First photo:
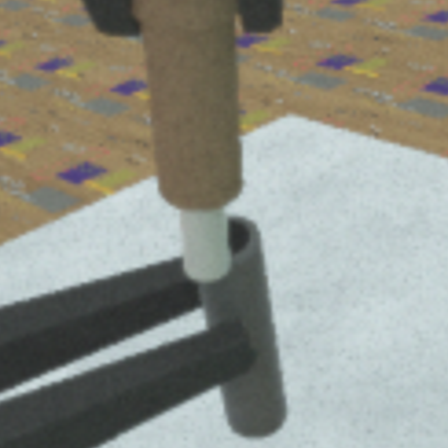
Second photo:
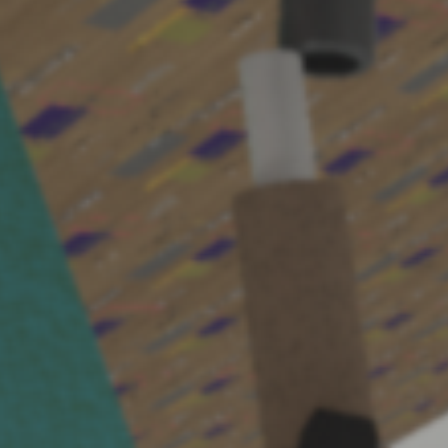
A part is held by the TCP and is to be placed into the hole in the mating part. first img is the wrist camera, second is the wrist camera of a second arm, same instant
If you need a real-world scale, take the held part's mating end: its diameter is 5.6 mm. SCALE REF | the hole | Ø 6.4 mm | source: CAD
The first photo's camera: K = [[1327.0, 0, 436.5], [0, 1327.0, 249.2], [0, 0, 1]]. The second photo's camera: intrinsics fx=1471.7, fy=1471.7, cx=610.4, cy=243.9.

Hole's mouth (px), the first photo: [224, 238]
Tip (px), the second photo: [269, 59]
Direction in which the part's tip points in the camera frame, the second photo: [-0.16, -0.98, 0.15]
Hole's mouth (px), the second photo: [326, 63]
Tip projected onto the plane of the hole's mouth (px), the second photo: [269, 53]
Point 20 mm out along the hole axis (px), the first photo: [203, 121]
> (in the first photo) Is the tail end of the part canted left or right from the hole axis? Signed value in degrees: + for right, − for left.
5
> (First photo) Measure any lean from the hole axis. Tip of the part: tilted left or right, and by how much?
Left by 5°
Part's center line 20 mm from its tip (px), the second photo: [297, 270]
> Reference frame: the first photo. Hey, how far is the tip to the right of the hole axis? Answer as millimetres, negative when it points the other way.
-2.9
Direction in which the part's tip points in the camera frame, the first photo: [-0.05, 0.77, 0.64]
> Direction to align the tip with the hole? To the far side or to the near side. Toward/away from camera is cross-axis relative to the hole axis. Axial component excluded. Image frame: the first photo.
Far side
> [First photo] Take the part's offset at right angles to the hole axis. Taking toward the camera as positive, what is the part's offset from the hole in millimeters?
4.9 mm
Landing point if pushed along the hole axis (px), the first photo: [207, 270]
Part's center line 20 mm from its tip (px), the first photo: [197, 134]
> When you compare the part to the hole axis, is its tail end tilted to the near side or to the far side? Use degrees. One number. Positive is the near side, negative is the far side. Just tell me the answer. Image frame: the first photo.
-7
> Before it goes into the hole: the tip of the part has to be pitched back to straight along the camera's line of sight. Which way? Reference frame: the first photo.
Away from the lens
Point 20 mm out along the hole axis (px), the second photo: [325, 269]
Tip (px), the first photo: [206, 267]
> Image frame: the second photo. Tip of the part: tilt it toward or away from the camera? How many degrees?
Away, 4°
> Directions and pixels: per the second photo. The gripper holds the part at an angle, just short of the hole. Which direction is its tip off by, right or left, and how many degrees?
Left, 8 degrees
